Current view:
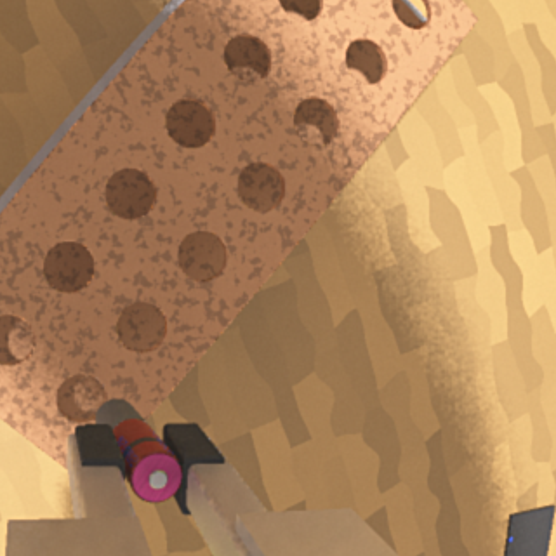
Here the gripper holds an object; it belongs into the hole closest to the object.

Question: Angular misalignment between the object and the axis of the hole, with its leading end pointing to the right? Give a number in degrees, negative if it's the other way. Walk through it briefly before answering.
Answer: Leading end at (115, 418)
30 mm back along its center line: (141, 455)
If it were straight, that would be at (131, 458)
The difference has a component of 10.8 px to the right
At about 4.82 px/mm, that's 10.8 / 4.82 = 2.2 mm
Its tail end leans asin(2.2 / 30) = 4° that way, so its leading end points to the left
Answer: -4
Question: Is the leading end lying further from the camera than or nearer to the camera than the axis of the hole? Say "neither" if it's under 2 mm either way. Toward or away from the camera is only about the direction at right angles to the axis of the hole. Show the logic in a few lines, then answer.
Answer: Leading end at (115, 418), hole at (81, 398)
Gap along the axis ≈ 13.6 mm
Pushed straight in, it lands at (110, 404)
Its miss has a component of 14.5 px further from the camera
Scale that way ≈ 3.64 px/mm
Offset = 14.5 / 3.64 = 4.0 mm
Answer: further
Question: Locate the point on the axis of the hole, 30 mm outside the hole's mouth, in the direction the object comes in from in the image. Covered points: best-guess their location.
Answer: (90, 431)
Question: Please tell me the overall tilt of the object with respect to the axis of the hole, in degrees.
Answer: 4 deg
